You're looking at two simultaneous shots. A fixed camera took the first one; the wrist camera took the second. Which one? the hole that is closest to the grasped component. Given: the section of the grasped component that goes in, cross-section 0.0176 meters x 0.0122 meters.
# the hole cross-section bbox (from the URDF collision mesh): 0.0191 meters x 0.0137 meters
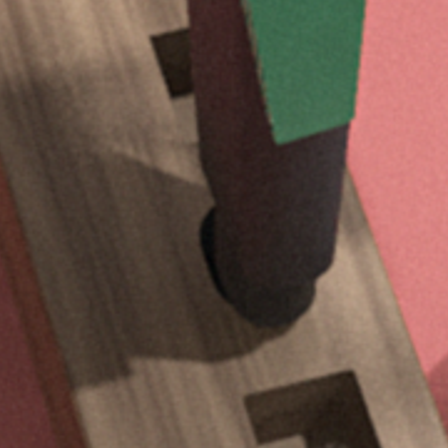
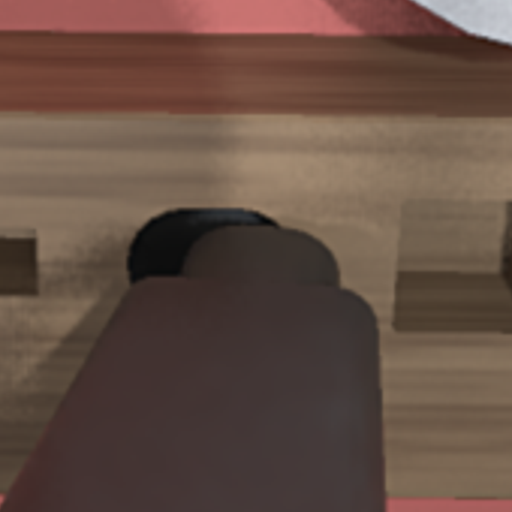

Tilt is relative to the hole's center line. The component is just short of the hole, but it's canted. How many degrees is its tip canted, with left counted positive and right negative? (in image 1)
-3°
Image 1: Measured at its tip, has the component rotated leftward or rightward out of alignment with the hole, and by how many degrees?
Rightward, 3°
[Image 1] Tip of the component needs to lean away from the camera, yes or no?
Yes
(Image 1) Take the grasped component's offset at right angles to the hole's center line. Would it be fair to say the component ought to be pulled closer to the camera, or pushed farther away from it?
pushed
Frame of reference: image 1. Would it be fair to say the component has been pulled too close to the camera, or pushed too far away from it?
pulled
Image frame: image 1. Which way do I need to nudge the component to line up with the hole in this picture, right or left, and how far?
Left, 2.2 mm
